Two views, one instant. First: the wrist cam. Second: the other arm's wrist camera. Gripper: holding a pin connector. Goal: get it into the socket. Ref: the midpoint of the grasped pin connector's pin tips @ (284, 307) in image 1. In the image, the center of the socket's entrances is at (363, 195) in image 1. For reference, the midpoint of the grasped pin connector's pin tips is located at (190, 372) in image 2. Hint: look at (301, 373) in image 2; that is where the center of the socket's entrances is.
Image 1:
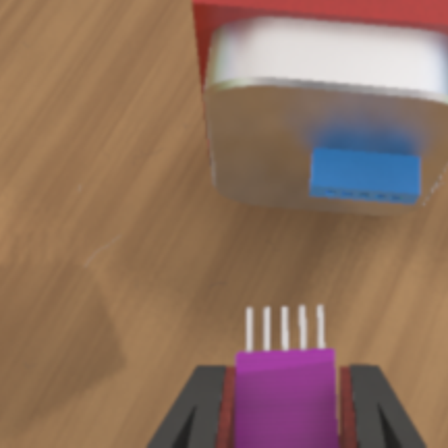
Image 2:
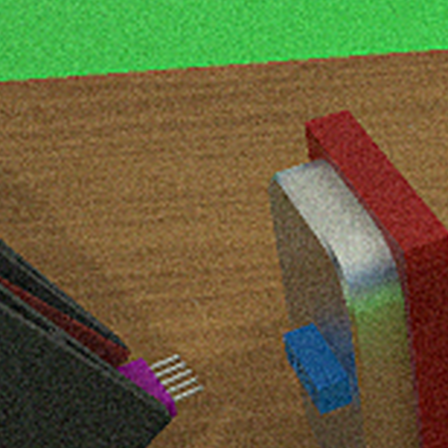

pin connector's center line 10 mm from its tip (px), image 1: (285, 387)
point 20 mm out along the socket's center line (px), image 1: (358, 341)
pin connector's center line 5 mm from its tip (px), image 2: (163, 384)
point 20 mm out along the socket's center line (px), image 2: (189, 416)
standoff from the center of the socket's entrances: 16.3 mm
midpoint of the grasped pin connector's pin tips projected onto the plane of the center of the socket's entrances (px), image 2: (280, 339)
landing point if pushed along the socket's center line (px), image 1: (294, 190)
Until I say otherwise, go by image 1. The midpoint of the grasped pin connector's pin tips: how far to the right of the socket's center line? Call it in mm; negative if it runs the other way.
-10.7
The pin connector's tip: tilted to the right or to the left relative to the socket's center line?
left
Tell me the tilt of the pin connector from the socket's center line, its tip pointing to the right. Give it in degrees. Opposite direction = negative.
-6
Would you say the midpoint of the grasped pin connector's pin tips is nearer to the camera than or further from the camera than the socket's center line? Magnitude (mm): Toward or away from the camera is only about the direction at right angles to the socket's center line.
0.2 mm nearer
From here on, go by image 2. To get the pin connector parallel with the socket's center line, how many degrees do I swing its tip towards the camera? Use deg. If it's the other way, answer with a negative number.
+4
